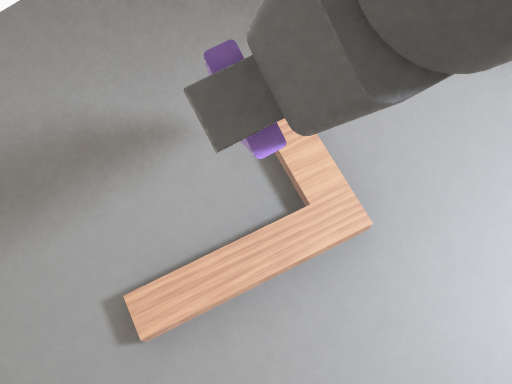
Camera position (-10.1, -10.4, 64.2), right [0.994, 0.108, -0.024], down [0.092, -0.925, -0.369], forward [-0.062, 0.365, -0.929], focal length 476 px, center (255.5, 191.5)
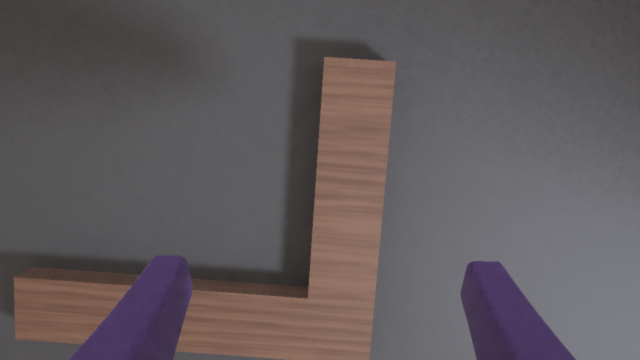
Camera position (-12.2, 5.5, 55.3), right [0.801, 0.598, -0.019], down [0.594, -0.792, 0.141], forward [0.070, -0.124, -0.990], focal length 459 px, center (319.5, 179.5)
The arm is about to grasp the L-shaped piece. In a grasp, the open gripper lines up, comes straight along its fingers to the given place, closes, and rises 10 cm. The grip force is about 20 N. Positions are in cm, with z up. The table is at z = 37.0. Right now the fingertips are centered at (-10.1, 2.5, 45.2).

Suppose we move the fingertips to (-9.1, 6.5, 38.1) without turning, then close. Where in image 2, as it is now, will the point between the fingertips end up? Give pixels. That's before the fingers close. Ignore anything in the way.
(412, 142)

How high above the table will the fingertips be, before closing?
1.1 cm

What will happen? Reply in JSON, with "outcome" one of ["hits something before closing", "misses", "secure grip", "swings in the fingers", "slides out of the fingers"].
{"outcome": "hits something before closing"}
